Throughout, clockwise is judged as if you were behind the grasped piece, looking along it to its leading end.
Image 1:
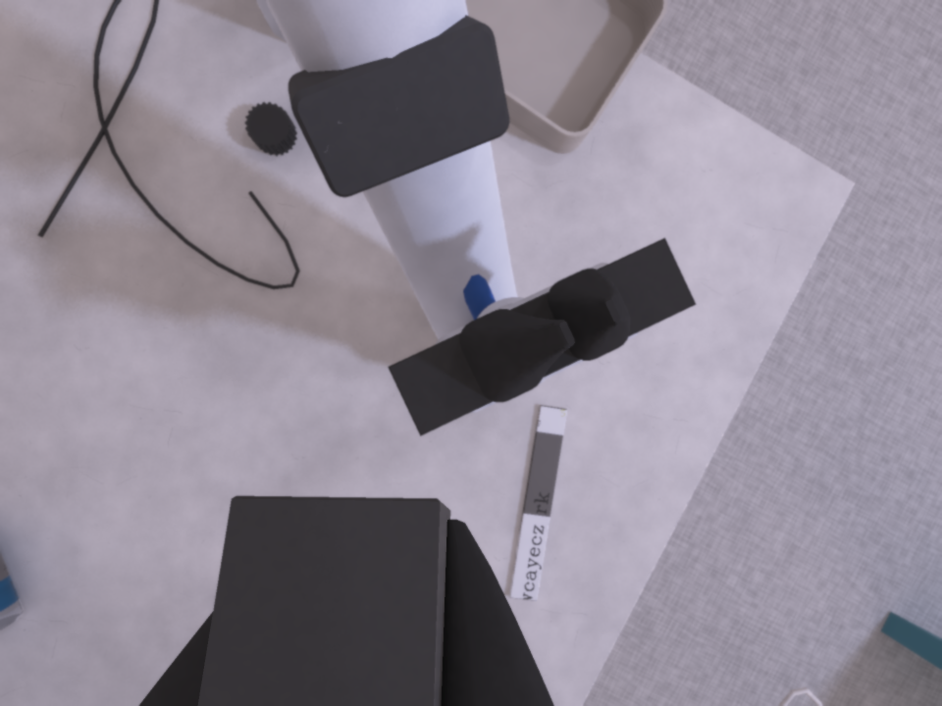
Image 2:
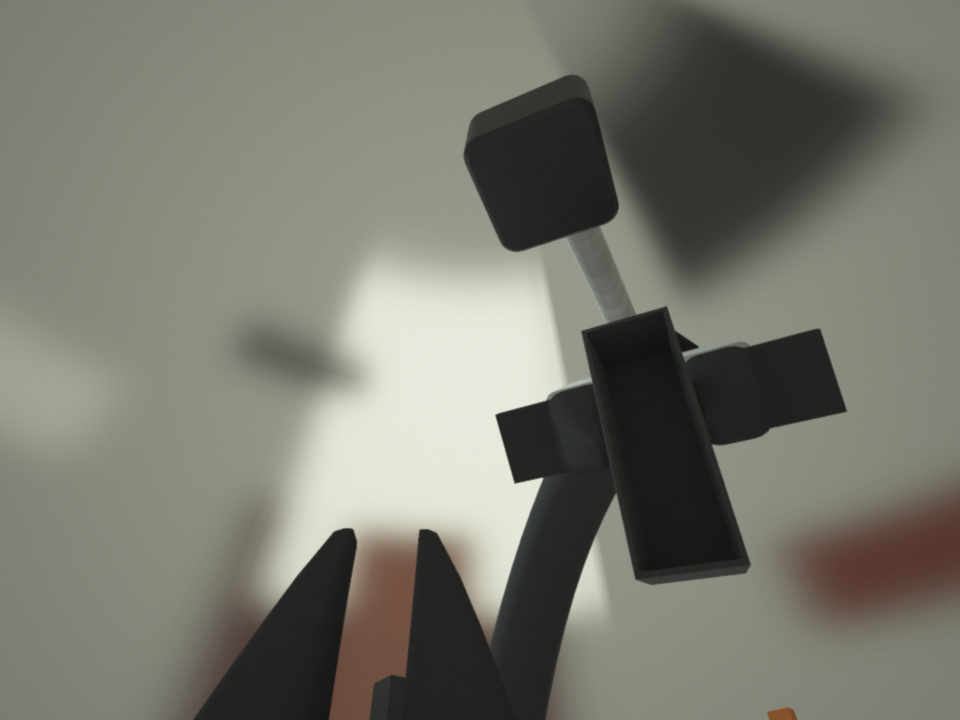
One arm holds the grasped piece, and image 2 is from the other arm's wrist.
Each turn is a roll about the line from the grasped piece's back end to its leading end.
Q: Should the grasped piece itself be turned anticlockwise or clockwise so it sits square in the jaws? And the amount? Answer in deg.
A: clockwise, 1 deg
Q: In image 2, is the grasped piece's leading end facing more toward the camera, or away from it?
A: toward
